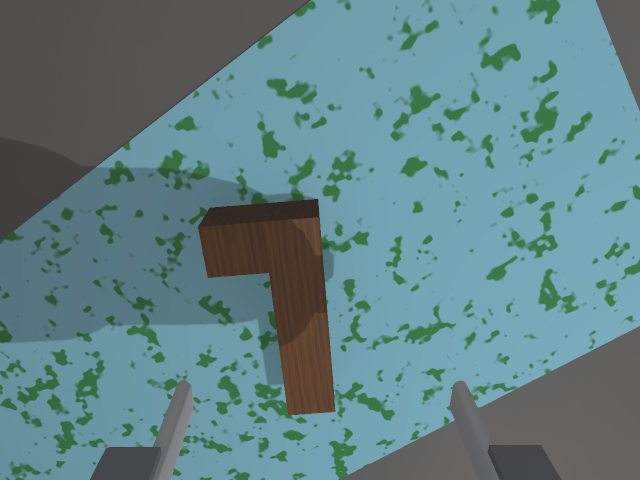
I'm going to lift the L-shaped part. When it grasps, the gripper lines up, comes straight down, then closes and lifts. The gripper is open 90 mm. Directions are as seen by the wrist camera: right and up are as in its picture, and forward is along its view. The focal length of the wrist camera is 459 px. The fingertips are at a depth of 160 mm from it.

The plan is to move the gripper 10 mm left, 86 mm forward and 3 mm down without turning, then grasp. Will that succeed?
Yes.
